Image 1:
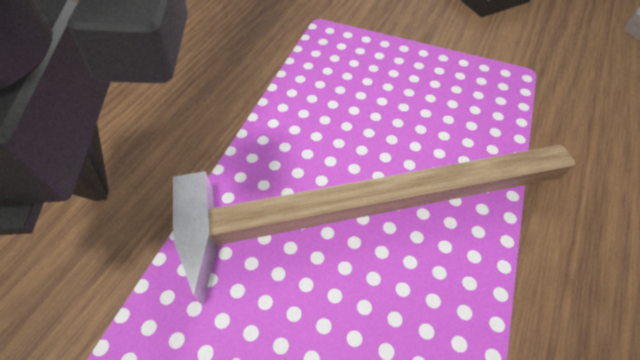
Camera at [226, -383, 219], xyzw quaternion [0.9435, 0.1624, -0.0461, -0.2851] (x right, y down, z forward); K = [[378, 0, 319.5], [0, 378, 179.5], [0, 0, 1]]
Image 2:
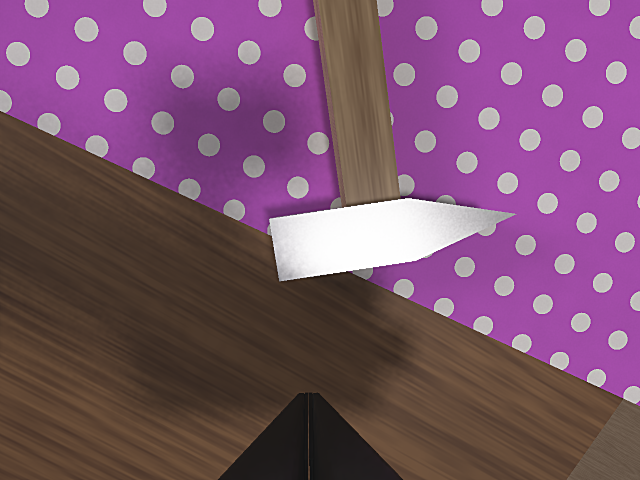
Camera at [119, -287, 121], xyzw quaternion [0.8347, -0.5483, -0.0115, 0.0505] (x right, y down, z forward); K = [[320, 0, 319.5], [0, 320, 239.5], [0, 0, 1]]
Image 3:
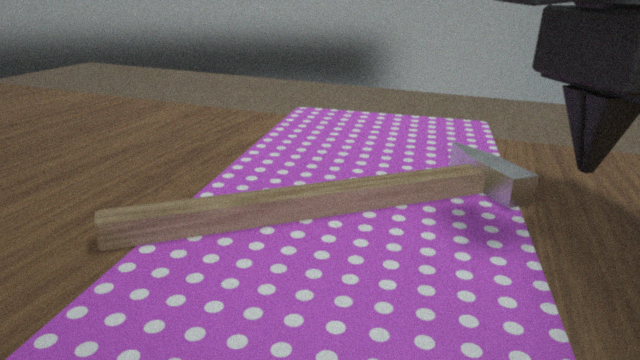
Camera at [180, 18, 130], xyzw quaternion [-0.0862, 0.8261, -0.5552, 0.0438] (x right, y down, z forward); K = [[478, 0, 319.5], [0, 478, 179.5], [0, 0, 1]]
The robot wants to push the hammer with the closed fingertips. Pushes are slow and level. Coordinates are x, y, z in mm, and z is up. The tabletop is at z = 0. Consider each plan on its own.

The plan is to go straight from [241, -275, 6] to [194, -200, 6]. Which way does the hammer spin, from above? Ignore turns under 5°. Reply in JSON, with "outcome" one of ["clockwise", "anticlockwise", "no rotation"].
{"outcome": "anticlockwise"}

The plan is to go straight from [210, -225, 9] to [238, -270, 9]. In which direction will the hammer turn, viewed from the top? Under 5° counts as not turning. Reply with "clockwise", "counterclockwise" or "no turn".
clockwise

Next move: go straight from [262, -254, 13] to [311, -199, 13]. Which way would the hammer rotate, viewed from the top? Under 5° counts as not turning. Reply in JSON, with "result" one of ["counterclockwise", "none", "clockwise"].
{"result": "none"}

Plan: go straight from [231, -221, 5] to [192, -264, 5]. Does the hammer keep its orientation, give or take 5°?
No.

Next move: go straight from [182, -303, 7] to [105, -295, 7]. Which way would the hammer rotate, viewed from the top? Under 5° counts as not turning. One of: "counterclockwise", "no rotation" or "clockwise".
no rotation
